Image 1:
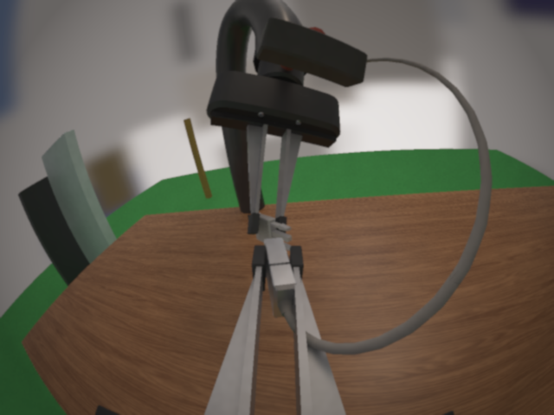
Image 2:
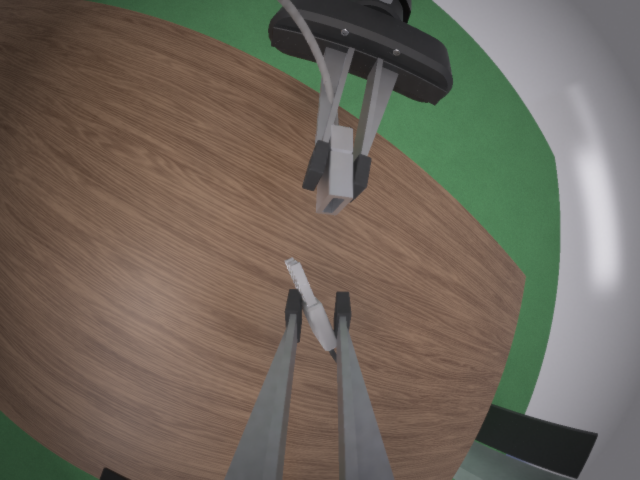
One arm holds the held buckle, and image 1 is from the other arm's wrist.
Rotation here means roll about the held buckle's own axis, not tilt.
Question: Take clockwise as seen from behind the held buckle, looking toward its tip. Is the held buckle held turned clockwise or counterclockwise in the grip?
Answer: clockwise
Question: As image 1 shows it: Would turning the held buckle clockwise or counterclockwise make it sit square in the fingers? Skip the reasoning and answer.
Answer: clockwise
